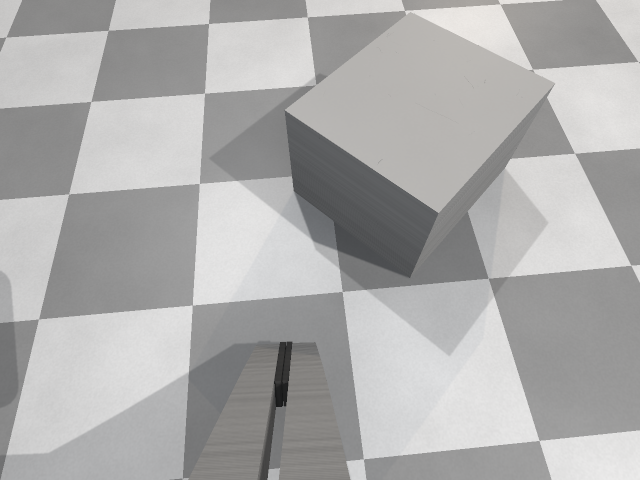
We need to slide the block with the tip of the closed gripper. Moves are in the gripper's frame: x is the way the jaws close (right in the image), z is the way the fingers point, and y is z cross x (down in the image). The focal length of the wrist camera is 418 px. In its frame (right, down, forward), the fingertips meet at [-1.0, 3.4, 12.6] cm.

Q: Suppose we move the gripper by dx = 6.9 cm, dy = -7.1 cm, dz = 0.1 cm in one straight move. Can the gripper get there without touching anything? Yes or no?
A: No

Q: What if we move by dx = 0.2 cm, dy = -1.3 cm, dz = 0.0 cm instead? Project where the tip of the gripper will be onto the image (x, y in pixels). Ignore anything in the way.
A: [292, 312]

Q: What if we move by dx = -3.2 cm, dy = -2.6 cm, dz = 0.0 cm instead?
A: [170, 274]
